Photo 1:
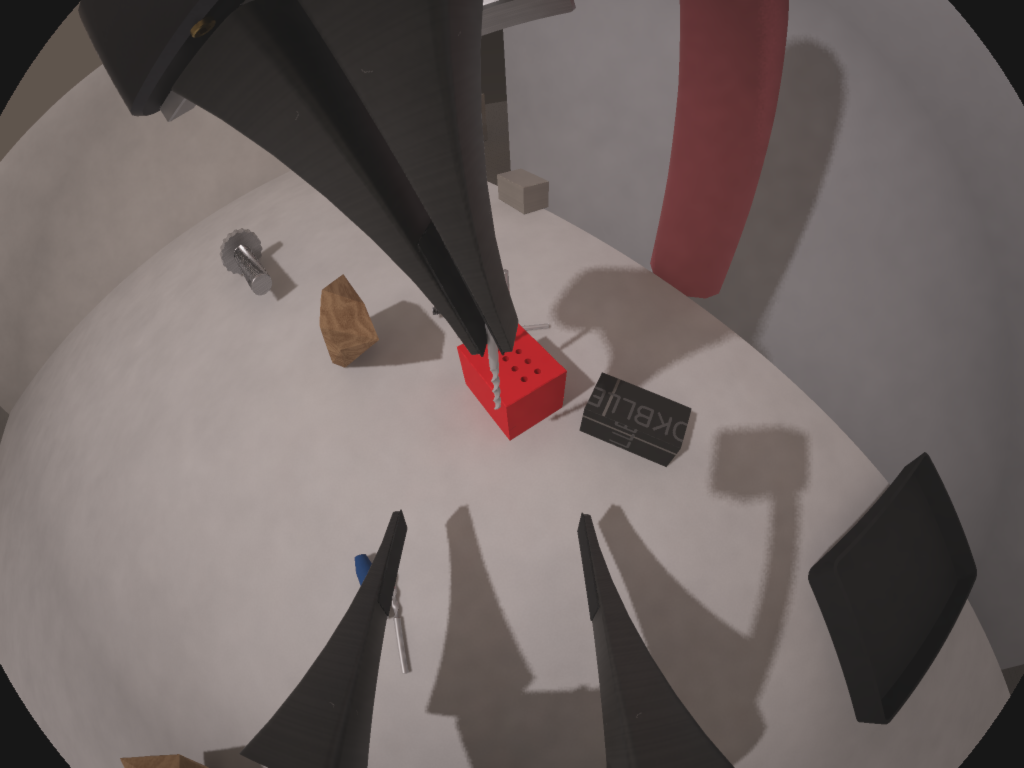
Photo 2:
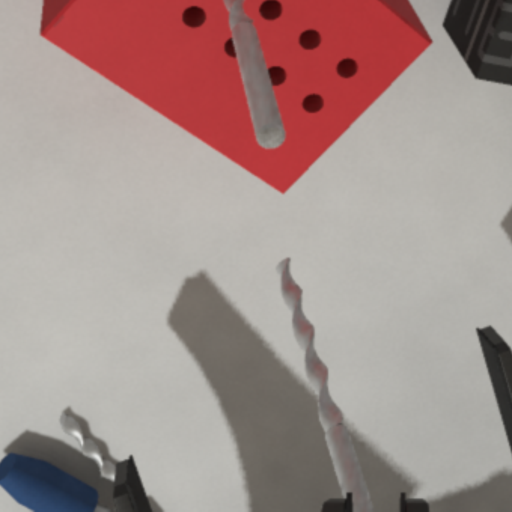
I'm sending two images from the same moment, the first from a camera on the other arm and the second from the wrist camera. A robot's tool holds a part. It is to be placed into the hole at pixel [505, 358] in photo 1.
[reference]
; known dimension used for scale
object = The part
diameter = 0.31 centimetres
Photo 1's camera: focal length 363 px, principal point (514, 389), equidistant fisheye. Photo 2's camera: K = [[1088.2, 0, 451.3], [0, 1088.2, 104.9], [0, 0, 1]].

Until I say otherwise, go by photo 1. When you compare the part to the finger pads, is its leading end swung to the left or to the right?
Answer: left
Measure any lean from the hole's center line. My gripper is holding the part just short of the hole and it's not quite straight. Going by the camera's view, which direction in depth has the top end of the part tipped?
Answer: Toward the camera
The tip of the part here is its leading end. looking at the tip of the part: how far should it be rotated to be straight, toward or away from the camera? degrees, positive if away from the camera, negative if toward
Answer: -8°
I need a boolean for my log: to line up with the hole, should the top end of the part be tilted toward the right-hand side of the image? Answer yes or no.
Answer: no
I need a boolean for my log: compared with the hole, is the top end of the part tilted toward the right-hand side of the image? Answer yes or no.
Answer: yes
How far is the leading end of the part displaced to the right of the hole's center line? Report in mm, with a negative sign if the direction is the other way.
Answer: -5.9
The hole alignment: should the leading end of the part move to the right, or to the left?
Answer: right
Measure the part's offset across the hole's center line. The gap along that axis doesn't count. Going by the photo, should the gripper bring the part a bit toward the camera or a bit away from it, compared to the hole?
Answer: A bit away from the camera, 32.4 mm.
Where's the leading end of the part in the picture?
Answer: (497, 407)
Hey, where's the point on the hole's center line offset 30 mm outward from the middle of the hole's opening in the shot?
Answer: (501, 311)
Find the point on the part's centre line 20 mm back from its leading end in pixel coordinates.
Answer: (495, 383)
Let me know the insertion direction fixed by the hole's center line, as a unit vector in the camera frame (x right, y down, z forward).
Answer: [0.04, 0.58, 0.81]
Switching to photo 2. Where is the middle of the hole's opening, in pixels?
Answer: (235, 47)
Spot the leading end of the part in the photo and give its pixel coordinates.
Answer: (282, 264)
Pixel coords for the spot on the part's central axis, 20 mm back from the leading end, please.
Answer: (314, 363)
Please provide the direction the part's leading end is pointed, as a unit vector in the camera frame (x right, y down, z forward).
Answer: [-0.33, -0.58, 0.75]
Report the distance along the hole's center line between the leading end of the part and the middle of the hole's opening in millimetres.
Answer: 8.9 mm
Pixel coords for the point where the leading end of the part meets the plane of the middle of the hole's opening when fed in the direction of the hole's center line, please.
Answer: (275, 229)
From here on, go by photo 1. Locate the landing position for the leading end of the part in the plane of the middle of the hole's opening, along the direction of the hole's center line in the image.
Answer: (499, 418)
